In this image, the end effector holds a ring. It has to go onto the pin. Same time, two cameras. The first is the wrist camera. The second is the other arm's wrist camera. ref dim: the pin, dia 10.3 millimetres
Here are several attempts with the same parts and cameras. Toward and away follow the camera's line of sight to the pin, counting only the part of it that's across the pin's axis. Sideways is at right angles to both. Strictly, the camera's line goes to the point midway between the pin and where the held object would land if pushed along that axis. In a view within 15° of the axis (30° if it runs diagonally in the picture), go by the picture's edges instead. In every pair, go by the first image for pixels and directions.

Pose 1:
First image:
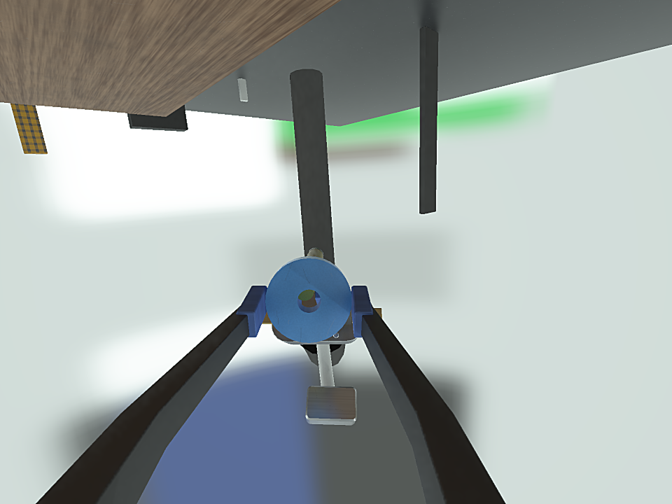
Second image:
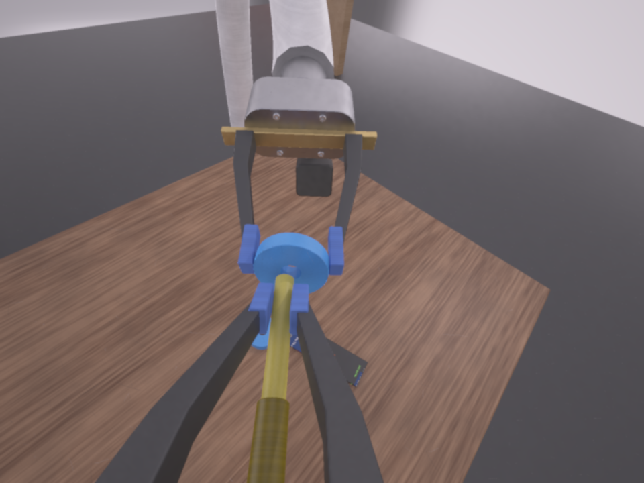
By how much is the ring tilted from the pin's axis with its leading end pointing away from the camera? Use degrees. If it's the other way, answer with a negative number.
5
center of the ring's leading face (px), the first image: (309, 296)
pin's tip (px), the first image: (304, 291)
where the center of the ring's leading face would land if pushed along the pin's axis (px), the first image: (310, 294)

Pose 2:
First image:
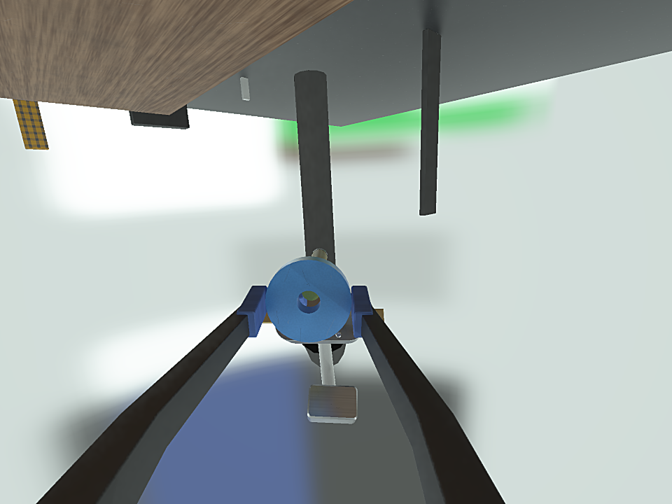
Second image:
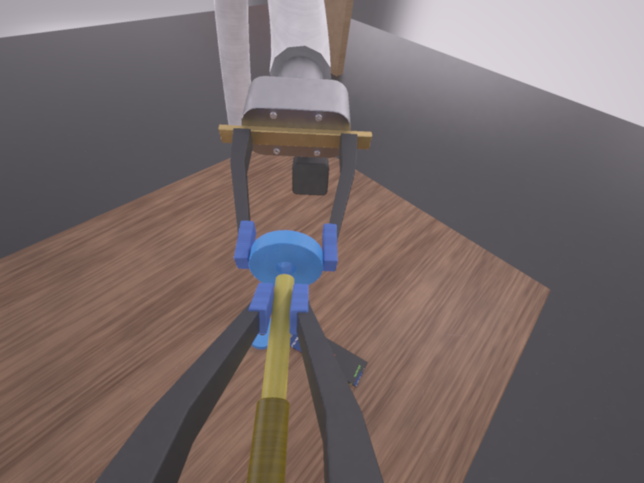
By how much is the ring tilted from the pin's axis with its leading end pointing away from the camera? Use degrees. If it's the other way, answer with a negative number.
0
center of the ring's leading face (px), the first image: (310, 296)
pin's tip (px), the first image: (311, 291)
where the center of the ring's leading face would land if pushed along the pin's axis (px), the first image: (311, 291)

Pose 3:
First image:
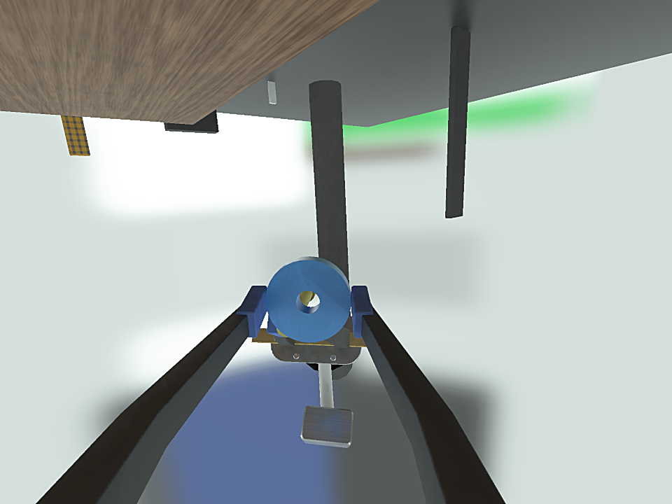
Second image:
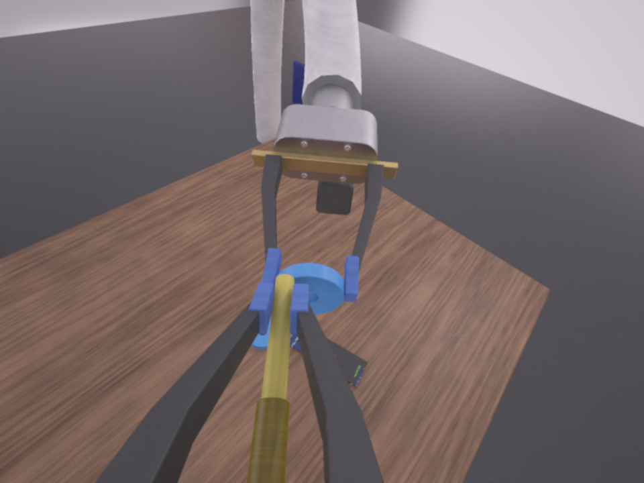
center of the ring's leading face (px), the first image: (310, 296)
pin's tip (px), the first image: (285, 328)
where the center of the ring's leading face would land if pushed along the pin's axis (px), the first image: (310, 295)

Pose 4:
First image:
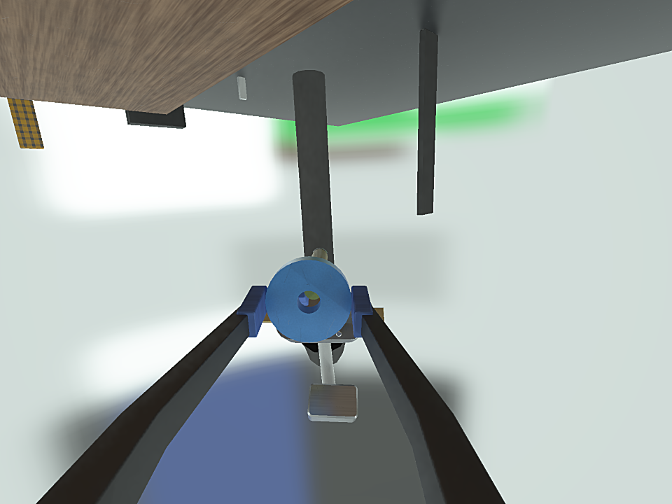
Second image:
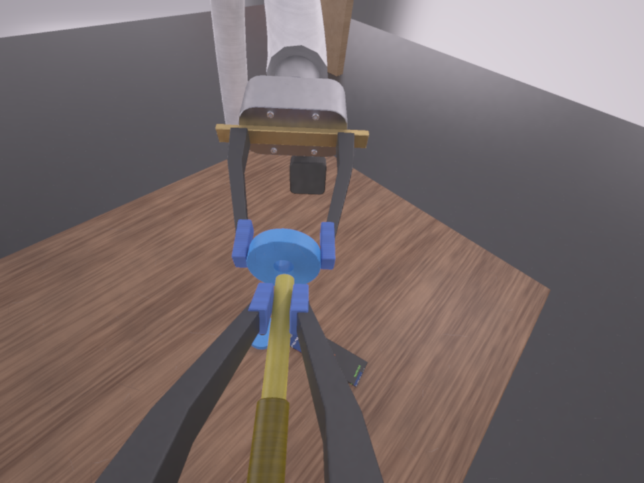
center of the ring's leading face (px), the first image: (309, 296)
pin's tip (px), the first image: (313, 290)
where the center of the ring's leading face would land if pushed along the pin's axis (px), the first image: (310, 291)
